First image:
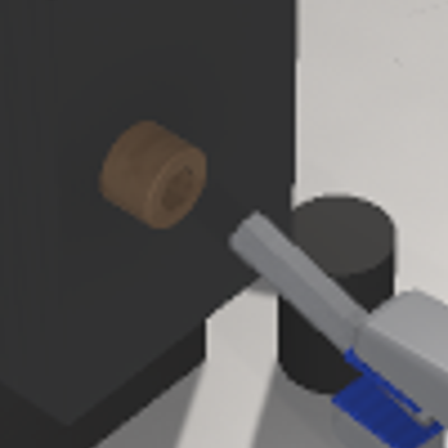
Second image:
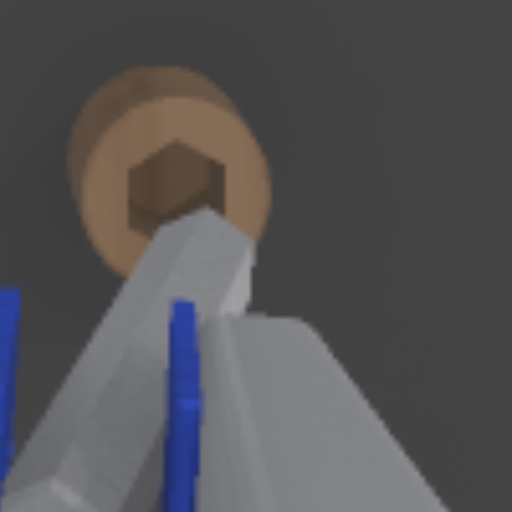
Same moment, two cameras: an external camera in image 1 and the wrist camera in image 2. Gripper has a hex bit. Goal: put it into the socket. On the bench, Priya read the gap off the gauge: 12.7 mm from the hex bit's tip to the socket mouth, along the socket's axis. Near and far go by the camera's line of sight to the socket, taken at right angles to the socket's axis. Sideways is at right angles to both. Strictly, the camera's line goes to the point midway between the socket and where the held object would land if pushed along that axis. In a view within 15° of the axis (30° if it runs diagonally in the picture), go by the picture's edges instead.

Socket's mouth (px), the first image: [178, 189]
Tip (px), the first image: [242, 228]
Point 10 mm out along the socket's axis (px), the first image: [228, 220]
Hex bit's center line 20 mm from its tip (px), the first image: [340, 319]
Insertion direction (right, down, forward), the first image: [-0.72, -0.47, 0.50]
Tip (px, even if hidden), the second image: [206, 259]
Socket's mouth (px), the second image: [177, 196]
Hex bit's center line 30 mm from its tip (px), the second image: [97, 460]
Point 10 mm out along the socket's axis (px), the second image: [199, 241]
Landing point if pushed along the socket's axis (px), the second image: [177, 199]
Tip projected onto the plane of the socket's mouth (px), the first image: [179, 189]
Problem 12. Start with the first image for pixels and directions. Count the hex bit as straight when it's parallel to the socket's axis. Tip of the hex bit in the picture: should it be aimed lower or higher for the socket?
lower
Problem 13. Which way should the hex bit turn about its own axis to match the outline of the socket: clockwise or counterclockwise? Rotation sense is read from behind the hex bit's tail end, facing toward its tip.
Counterclockwise
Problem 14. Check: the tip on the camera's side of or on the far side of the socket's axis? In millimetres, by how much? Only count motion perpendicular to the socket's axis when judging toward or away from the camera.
0 mm
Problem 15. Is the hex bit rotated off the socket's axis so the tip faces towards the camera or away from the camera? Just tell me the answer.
Towards
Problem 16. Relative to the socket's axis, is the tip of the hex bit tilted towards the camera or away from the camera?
Towards
